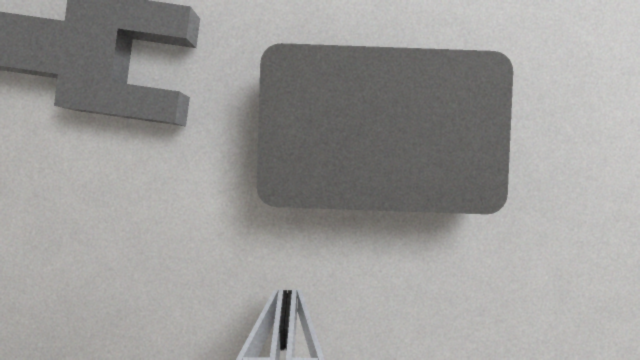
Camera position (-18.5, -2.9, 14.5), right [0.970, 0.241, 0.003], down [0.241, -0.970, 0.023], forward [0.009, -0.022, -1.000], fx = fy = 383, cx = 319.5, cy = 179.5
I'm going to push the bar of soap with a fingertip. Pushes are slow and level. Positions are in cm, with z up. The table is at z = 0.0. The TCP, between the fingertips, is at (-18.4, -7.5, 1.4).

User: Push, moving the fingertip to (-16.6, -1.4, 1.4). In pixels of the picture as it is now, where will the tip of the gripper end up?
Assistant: (384, 143)

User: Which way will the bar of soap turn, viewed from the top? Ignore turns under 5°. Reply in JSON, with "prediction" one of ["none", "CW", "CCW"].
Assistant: {"prediction": "none"}

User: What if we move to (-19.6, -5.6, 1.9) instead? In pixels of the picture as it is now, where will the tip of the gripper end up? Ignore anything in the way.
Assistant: (266, 242)
